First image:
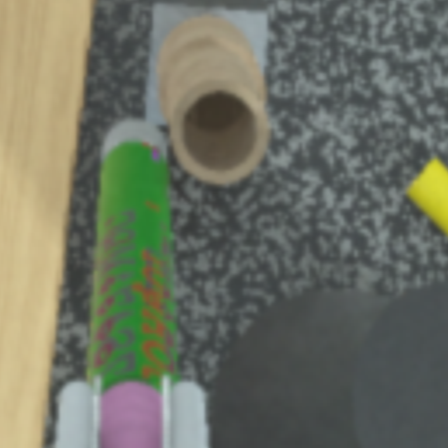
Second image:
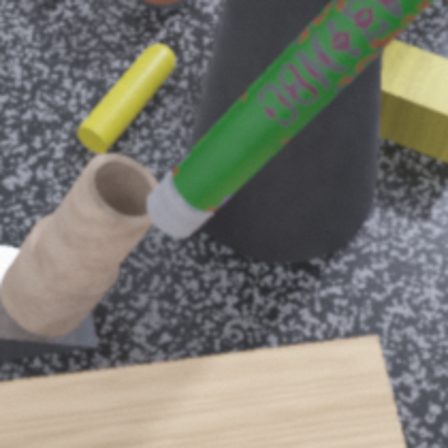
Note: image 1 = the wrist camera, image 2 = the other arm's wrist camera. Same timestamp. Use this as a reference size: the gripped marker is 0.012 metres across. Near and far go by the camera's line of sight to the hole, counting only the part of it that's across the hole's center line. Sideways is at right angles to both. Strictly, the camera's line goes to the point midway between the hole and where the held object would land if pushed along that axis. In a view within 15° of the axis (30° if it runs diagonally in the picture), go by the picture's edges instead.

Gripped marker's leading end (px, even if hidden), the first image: (134, 149)
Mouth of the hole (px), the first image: (219, 130)
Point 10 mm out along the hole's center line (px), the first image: (223, 146)
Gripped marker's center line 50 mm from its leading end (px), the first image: (133, 287)
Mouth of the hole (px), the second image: (125, 188)
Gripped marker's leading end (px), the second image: (168, 216)
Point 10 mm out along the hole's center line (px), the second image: (145, 162)
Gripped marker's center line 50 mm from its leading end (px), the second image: (322, 61)
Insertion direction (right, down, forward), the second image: [-0.52, 0.47, 0.72]
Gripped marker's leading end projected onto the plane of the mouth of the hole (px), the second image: (138, 251)
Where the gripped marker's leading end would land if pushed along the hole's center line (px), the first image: (135, 127)

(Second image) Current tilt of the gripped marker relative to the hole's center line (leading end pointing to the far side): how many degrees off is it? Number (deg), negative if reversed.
-3

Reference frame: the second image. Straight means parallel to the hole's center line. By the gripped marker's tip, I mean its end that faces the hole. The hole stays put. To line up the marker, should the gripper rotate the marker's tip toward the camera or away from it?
Rotate the tip 3° away from the camera.

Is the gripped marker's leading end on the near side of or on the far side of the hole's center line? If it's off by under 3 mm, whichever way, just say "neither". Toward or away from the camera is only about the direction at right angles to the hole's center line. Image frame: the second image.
Near side

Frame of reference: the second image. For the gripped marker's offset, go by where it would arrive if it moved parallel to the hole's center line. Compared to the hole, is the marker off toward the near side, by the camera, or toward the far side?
Toward the near side, 12.8 mm.

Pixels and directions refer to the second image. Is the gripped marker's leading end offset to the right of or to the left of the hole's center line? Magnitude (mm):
Right, 11.0 mm

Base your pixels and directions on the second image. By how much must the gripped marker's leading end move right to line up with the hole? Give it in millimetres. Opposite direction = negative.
-11.0
